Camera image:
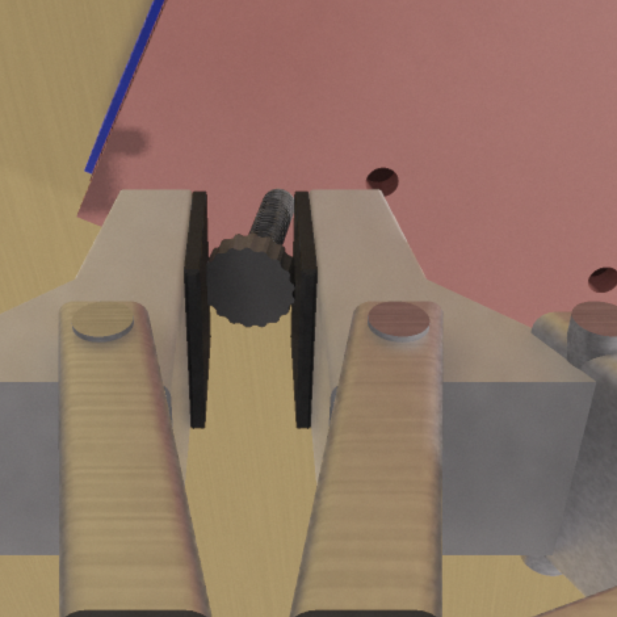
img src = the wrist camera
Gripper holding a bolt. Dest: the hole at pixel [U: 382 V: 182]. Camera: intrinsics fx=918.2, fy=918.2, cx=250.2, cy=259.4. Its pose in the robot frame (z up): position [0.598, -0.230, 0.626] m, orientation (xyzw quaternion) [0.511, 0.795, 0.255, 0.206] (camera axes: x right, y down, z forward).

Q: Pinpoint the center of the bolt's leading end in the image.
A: (279, 202)

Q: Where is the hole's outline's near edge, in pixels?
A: (380, 167)

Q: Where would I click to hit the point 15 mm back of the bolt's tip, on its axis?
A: (253, 271)

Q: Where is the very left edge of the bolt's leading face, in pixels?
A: (262, 203)

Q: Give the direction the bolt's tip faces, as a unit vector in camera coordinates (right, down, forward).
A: [0.20, -0.52, 0.83]

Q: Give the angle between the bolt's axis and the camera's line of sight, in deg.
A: 30.0°

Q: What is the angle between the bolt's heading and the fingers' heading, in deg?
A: 11.6°

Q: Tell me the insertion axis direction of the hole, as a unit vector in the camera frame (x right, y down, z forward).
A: [0.02, -0.53, 0.85]

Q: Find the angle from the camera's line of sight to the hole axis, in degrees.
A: 28.2°

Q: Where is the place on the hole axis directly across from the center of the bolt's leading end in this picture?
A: (396, 246)

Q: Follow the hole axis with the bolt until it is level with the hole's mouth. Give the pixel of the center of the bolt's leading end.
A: (278, 142)

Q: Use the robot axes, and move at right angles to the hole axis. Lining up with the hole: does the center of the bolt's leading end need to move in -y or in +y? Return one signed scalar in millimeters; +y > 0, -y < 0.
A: 15

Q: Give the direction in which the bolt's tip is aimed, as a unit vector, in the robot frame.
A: [0.04, 0.16, -0.99]

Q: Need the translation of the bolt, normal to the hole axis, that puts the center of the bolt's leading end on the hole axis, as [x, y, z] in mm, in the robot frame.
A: [-0.3, 15.2, -0.1]

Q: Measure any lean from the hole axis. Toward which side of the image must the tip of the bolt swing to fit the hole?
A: Left

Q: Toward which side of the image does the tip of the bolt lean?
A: Right

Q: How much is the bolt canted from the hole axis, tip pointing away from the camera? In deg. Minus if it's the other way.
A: 1.8

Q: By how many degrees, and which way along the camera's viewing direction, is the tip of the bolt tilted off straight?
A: 1.8° away from the camera

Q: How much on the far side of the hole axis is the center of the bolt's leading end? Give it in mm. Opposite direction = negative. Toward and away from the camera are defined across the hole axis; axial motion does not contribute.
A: -8
